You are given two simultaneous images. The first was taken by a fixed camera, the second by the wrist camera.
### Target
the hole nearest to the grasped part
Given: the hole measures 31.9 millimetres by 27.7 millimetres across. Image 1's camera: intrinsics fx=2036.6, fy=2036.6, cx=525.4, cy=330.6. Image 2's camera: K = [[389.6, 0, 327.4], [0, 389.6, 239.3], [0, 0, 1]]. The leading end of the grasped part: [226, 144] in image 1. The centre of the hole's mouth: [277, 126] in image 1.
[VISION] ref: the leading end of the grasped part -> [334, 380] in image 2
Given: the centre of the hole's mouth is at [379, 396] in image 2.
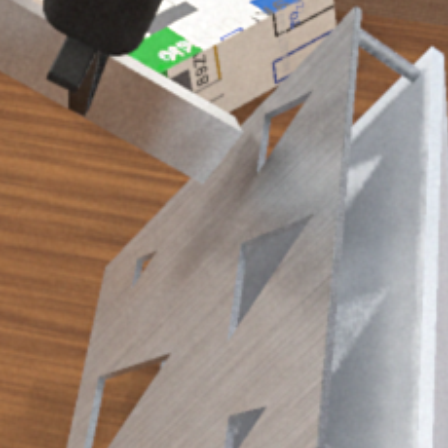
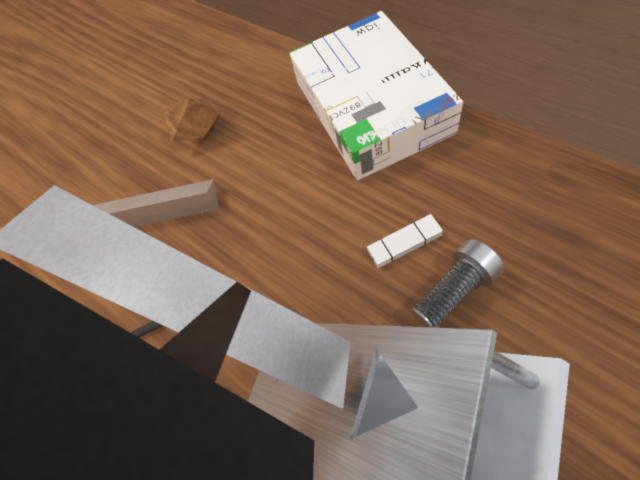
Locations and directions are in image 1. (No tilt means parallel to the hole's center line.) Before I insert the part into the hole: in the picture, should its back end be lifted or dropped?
Lifted
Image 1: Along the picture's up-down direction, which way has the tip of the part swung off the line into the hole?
Upward
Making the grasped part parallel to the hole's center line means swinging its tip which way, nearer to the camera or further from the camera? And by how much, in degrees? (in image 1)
further, 6 degrees
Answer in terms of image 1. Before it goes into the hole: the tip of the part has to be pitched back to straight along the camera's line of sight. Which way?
Away from the lens
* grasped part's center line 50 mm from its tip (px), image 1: [87, 65]
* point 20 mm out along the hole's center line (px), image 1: [226, 92]
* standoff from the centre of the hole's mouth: 8 mm
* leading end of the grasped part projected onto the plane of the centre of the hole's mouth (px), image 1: [247, 157]
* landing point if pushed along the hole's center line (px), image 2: [351, 387]
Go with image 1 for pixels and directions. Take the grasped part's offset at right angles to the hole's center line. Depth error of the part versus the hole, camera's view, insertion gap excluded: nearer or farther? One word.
farther
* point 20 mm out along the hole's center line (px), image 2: [332, 377]
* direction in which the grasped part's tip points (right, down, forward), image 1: [0.81, 0.46, 0.35]
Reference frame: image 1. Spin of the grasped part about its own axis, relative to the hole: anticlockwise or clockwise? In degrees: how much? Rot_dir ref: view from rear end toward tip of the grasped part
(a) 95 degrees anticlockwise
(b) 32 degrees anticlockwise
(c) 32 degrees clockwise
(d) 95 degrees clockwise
c
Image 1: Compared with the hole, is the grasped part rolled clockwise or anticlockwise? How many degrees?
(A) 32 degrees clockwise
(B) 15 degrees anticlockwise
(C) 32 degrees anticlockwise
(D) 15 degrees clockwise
A
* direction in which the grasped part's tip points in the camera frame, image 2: [0.82, 0.50, 0.29]
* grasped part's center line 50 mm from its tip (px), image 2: [210, 320]
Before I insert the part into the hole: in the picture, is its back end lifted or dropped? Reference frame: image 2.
Lifted
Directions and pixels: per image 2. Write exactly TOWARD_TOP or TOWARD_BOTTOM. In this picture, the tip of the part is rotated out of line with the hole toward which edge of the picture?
TOWARD_BOTTOM
